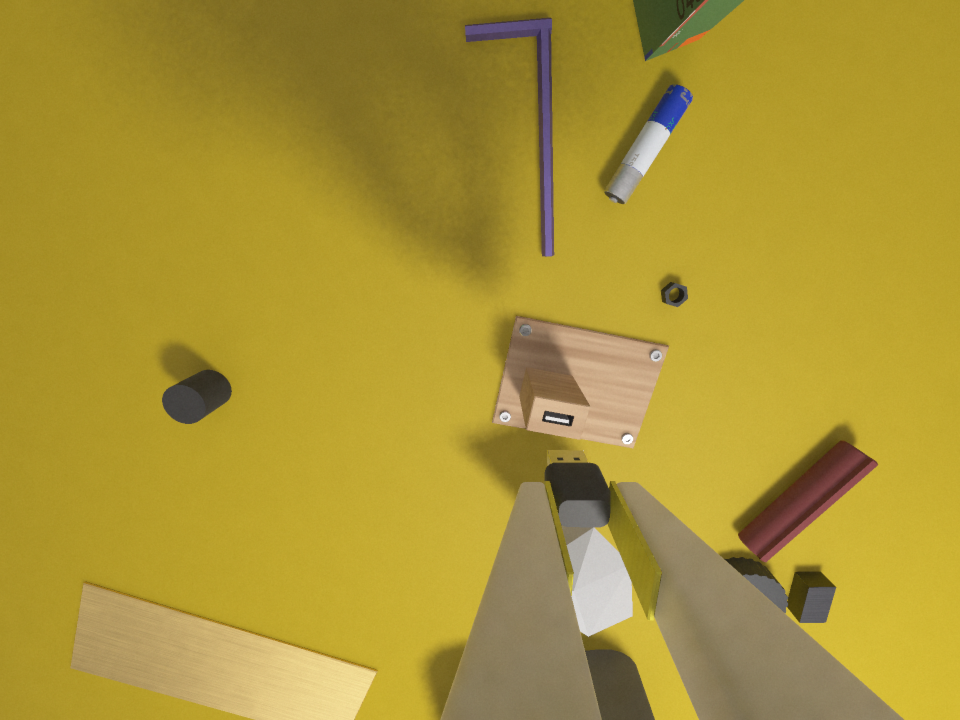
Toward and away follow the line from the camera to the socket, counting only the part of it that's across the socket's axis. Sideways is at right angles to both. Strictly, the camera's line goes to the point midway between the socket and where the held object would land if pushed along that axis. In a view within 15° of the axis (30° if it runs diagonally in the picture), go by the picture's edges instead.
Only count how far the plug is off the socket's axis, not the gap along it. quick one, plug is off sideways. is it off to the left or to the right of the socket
to the left

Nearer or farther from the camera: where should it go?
farther

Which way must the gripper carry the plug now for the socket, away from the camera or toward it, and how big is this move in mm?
Away from the camera, 2 mm.

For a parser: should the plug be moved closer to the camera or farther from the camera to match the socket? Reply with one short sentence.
It should be moved farther from the camera.

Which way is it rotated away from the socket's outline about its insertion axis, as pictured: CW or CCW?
CCW

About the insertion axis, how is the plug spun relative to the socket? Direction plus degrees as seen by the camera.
CCW 11°
